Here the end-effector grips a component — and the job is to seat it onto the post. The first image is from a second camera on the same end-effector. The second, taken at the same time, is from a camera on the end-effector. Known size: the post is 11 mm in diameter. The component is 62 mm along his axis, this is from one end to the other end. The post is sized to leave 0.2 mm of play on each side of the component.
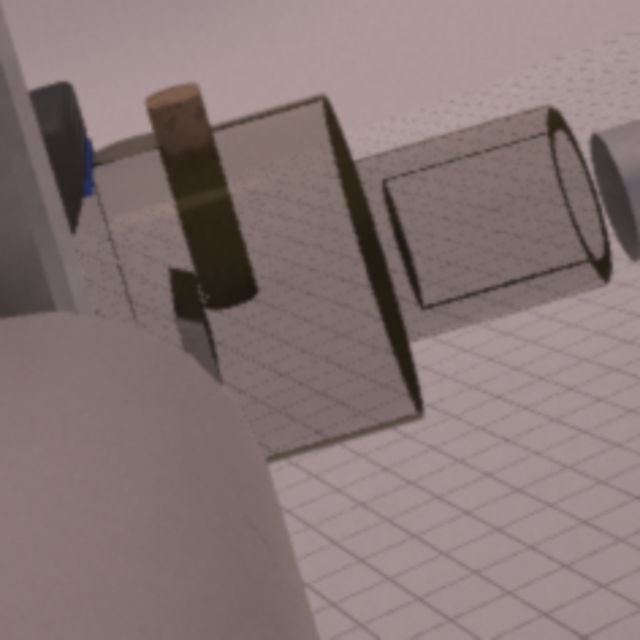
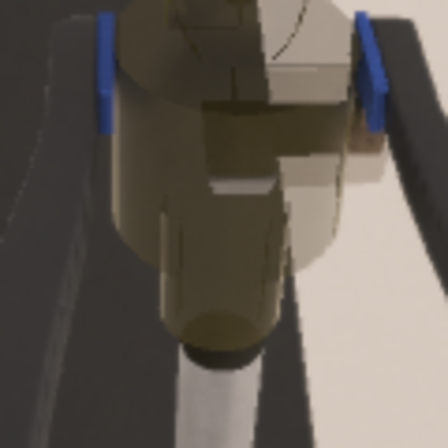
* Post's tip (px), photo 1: (614, 197)
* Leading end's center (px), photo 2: (219, 309)
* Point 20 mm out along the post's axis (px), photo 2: (229, 230)
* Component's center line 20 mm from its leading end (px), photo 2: (227, 196)
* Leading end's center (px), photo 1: (578, 193)
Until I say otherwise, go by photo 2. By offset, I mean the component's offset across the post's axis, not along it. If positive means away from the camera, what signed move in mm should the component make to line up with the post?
-4.0 mm
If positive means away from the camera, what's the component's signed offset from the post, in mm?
+4.0 mm
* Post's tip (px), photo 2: (221, 341)
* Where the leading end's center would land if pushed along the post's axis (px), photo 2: (218, 319)
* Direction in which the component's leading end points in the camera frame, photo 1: [0.96, -0.28, -0.01]
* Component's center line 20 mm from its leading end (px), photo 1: (351, 259)
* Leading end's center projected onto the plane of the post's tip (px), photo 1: (601, 187)
